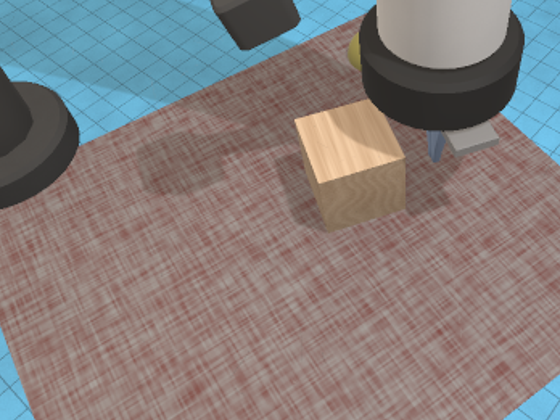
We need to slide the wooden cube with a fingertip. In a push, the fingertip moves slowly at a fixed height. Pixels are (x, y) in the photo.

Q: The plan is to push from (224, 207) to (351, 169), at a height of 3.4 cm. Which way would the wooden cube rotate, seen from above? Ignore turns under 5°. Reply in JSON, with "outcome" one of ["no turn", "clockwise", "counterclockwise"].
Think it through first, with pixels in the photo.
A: In the photo, it goes mostly right.
The center of mass is at (351, 165). Projected to the push's height, it's at (350, 153).
The push's line passes below the center of mass.
Pushing right, below the center of mass, turns it counterclockwise.
Answer: {"outcome": "counterclockwise"}
